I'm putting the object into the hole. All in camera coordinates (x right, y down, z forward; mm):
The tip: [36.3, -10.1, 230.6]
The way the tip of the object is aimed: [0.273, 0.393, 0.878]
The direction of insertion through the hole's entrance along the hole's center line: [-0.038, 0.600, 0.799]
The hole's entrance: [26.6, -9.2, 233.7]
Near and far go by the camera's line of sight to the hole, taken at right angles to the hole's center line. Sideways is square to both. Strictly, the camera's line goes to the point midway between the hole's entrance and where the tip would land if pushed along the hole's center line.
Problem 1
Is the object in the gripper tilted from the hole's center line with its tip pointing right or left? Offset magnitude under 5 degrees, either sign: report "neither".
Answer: right
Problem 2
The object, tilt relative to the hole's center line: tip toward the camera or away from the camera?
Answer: away
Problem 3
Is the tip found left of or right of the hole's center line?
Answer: right
